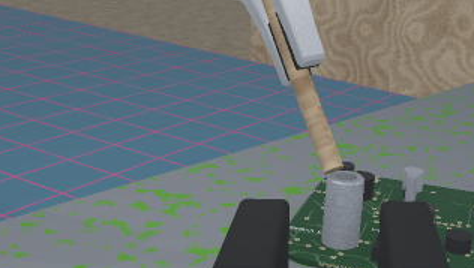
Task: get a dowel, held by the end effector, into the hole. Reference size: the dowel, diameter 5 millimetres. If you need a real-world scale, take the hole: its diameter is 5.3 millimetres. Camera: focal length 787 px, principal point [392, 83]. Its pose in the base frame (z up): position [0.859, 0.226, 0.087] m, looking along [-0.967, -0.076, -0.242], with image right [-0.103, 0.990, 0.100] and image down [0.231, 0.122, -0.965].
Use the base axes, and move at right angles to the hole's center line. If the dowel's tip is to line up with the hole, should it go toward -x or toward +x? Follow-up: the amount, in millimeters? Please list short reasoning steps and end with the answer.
Move to the right ≈ 3.0 mm, along [-0.14, 0.99, 0.00]
Move further from the camera ≈ 0.9 mm, along [-0.99, -0.14, 0.00]
x: 3.0 × -0.14 + 0.9 × -0.99 = -1.3 mm
=> -x, 1.3 mm

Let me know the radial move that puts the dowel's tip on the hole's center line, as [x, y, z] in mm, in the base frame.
[-1.3, 2.9, 0.0]

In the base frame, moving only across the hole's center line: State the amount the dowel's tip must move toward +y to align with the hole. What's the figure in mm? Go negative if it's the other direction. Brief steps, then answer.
Move to the right ≈ 3.0 mm, along [-0.14, 0.99, 0.00]
Move further from the camera ≈ 0.9 mm, along [-0.99, -0.14, 0.00]
y: 3.0 × 0.99 + 0.9 × -0.14 = 2.8 mm
=> 2.8

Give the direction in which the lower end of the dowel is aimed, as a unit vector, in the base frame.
[0.42, 0.48, -0.77]

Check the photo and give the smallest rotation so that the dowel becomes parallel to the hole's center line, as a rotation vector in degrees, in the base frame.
[-30, 26, 0]

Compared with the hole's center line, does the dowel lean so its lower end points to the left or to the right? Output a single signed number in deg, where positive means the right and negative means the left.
25

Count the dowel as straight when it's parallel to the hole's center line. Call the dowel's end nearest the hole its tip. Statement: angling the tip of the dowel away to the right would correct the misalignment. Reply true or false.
false

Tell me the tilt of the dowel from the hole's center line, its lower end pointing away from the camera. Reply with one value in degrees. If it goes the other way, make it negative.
-32

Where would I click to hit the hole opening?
[345, 176]

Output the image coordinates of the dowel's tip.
[333, 170]

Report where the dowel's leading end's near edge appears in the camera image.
[331, 169]

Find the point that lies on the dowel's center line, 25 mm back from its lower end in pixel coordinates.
[299, 74]

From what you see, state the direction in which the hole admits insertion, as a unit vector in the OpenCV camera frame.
[-0.10, 0.97, 0.24]

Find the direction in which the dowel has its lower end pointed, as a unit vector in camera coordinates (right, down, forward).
[0.35, 0.90, -0.26]

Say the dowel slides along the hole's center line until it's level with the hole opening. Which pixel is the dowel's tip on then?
[333, 176]

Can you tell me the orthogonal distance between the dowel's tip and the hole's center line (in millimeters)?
3.1 mm
